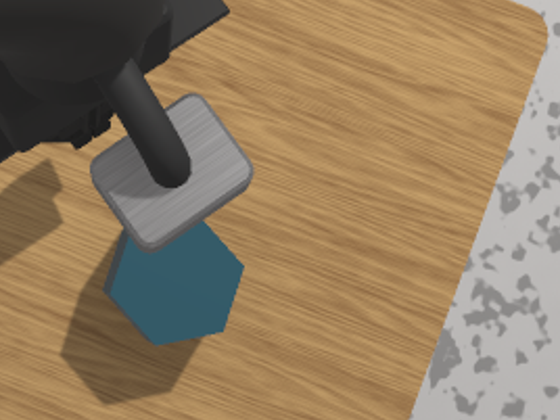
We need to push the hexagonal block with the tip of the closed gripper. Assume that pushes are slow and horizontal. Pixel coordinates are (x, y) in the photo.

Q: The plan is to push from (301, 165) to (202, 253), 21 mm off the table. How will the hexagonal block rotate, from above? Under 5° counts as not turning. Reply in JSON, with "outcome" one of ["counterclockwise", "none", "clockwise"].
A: {"outcome": "none"}
